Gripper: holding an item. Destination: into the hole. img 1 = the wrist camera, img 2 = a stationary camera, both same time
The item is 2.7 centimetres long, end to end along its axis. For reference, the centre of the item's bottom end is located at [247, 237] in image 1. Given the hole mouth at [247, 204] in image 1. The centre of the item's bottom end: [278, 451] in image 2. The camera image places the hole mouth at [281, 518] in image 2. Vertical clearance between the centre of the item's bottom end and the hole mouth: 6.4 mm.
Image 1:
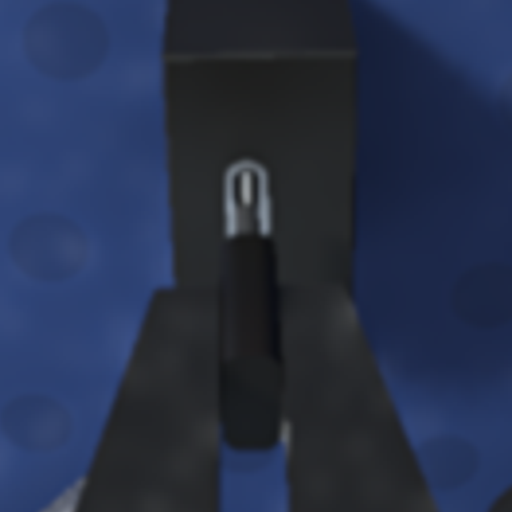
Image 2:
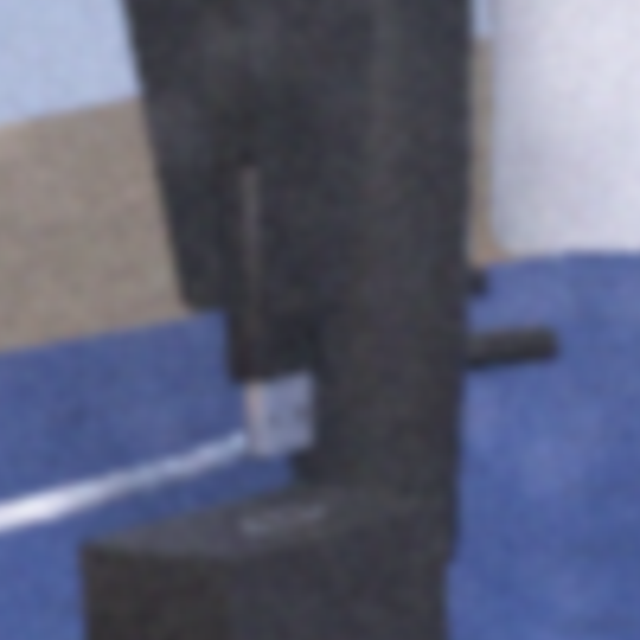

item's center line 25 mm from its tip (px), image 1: [251, 392]
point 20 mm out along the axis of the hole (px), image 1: [249, 315]
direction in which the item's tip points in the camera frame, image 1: [-0.02, -0.53, 0.85]
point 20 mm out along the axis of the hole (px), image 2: [271, 305]
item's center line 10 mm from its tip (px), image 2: [273, 344]
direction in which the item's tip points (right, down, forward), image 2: [0.07, 0.94, 0.34]
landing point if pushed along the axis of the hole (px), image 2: [281, 518]
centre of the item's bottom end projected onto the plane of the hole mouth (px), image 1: [247, 205]
